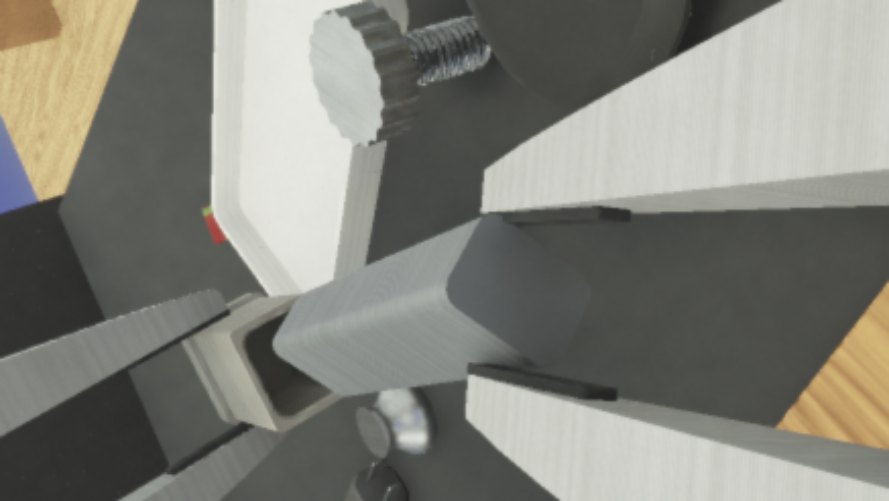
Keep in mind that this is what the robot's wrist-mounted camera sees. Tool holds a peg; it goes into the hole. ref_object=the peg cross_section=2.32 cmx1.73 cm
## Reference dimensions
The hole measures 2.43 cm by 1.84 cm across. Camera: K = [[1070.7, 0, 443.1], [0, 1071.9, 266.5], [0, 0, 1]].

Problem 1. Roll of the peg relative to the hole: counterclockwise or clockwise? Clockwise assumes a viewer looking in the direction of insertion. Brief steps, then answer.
Across its tip, its midline runs from [286, 316] to [367, 370]
Matched to the hole, that would run from [303, 299] to [350, 387]
So it's rolled about 29° counterclockwise
So: counterclockwise
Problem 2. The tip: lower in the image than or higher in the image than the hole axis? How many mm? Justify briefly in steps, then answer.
Tip at [327, 343], hole at [293, 362]
Gap along the axis ≈ 26.1 mm
Pushed straight in, it lands at [292, 342]
Its miss has a component of 19.7 px up in the image
Scale that way ≈ 3.95 px/mm
Offset = 19.7 / 3.95 = 5.0 mm
So: higher, 5.0 mm
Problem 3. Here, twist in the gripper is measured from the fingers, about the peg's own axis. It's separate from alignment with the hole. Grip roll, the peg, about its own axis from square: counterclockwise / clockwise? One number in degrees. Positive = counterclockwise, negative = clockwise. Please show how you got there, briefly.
Across its tip, its midline runs from [286, 316] to [367, 370]
Square in the fingers, that would run from [279, 341] to [373, 346]
So it's rolled about 29° clockwise
So: -29
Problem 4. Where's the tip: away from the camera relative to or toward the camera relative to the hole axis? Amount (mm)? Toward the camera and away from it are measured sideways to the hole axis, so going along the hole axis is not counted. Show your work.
Tip at [327, 343], hole at [293, 362]
Gap along the axis ≈ 26.1 mm
Pushed straight in, it lands at [292, 342]
Its miss has a component of 2.0 px toward the camera
Scale that way ≈ 3.78 px/mm
Offset = 2.0 / 3.78 = 0.5 mm
So: toward, 0.5 mm
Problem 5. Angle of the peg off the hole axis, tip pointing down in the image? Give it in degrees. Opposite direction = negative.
+6
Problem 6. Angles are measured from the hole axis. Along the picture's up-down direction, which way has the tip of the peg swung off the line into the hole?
Downward
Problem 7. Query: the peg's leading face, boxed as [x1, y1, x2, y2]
[267, 285, 384, 401]
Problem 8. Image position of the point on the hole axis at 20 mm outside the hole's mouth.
[319, 364]
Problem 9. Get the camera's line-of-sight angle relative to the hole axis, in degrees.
18°
